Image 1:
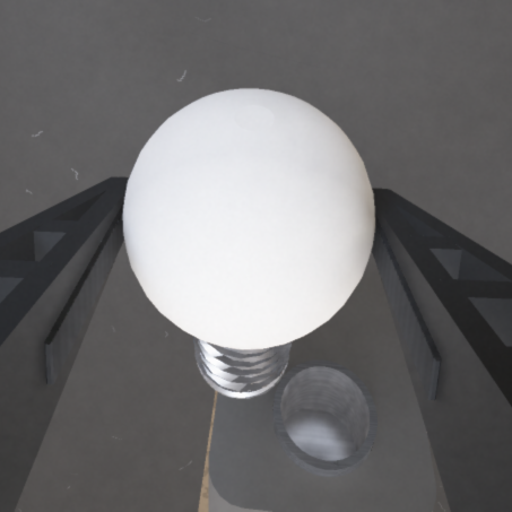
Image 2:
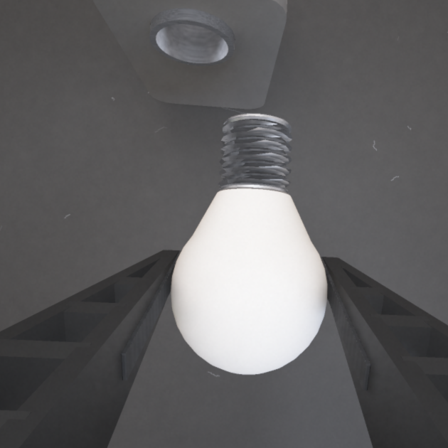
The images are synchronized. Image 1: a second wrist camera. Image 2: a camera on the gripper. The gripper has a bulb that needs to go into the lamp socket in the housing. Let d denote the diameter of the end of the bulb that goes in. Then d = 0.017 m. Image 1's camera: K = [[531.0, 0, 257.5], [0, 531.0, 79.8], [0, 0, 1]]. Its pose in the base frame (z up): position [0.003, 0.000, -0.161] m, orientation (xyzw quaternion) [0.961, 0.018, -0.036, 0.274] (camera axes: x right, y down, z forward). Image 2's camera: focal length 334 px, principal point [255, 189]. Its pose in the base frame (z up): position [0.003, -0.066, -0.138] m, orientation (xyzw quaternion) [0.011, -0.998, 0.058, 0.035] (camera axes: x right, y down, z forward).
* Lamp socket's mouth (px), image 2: [192, 45]
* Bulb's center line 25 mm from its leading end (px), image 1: [246, 265]
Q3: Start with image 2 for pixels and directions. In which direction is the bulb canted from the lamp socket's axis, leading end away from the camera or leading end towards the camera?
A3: Away
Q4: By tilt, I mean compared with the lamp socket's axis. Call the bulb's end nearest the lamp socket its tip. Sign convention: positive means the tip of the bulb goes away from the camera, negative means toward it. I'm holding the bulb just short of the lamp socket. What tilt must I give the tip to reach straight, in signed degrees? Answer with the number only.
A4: -4
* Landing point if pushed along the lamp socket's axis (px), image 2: [261, 48]
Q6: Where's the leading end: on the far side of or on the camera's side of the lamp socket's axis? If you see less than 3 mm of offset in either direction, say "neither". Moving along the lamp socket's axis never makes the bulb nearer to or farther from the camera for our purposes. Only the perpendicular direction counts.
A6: neither
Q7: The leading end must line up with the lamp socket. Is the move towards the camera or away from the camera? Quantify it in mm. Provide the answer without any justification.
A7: 2.2 mm away
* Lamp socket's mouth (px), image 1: [325, 410]
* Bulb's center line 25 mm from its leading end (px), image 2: [252, 230]
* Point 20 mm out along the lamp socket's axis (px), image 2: [186, 124]
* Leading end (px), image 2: [257, 126]
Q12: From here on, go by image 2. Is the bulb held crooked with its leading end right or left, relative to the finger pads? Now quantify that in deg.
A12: 0 deg
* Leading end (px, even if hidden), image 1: [242, 350]
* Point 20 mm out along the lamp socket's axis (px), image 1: [338, 352]
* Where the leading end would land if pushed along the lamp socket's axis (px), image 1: [238, 408]
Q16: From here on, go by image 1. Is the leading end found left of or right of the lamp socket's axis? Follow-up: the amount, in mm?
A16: 16.8 mm left
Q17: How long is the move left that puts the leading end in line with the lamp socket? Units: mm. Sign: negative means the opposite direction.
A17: -16.8
